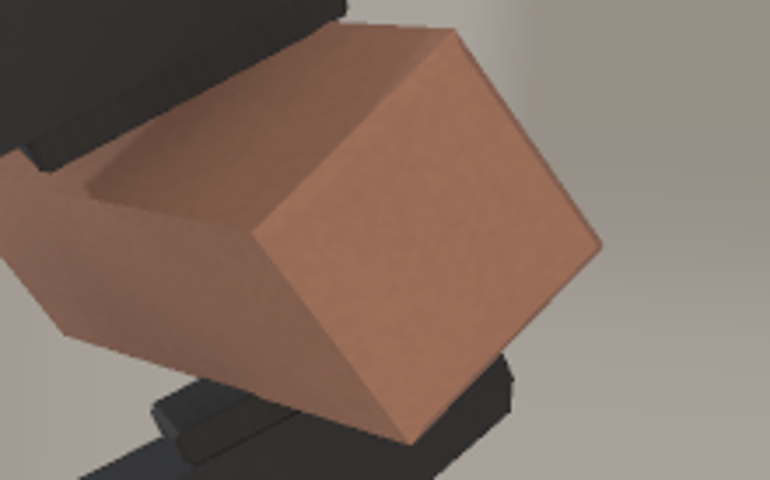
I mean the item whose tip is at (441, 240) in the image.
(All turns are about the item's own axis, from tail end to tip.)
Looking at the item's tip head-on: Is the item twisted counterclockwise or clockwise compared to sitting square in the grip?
counterclockwise

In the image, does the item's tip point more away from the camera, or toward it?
toward

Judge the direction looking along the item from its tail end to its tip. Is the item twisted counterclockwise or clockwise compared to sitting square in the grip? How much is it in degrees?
clockwise, 11 degrees
